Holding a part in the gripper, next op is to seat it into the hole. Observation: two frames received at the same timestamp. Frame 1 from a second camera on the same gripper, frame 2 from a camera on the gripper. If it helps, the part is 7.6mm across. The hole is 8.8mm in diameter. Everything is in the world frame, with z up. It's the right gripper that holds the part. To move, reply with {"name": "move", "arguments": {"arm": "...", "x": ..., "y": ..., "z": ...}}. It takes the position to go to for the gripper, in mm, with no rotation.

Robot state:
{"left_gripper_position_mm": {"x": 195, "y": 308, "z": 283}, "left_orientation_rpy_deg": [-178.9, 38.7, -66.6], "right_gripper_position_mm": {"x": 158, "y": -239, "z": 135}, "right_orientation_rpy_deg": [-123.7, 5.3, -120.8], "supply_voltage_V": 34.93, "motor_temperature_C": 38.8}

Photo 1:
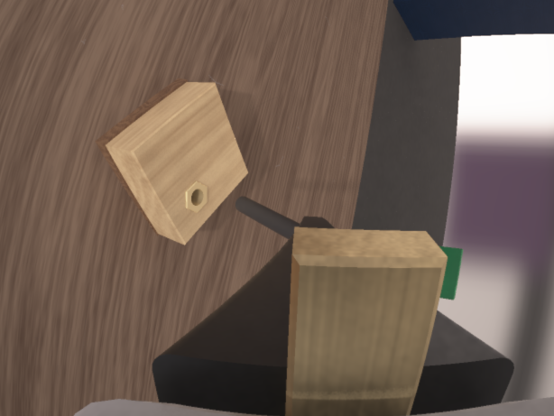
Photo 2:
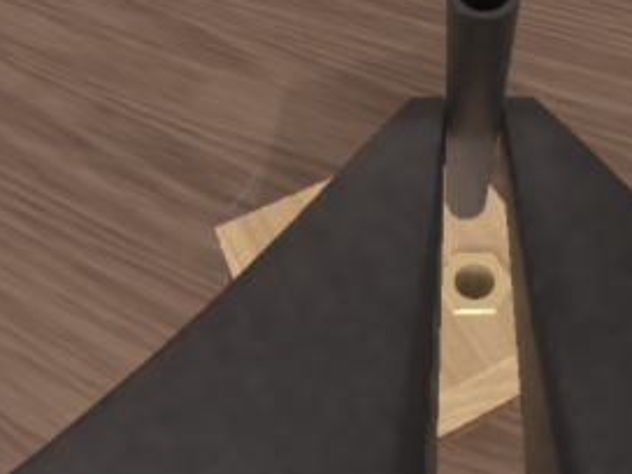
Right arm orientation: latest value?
[-123.7, 5.3, -120.8]

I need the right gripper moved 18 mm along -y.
{"name": "move", "arguments": {"arm": "right", "x": 158, "y": -257, "z": 135}}
